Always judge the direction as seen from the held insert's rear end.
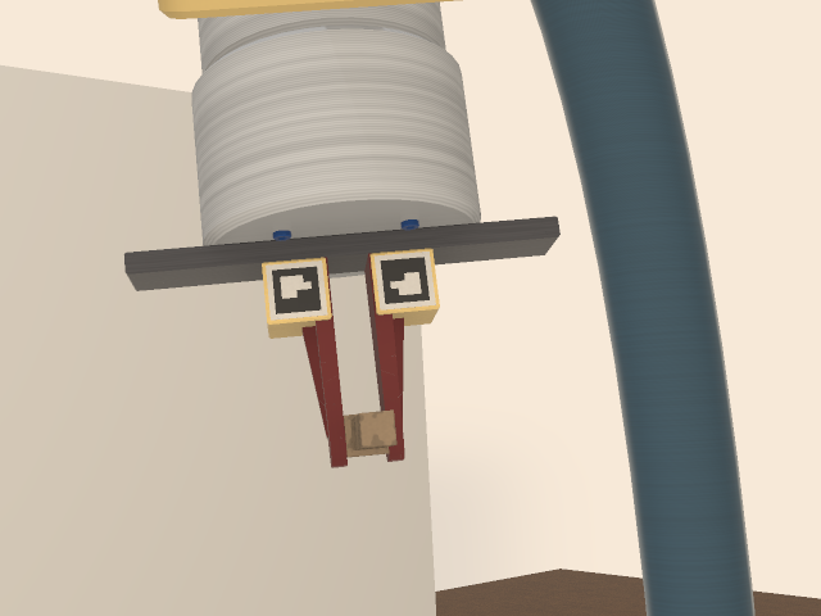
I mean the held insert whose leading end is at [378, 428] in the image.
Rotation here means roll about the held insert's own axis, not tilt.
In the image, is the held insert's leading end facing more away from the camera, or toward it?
toward
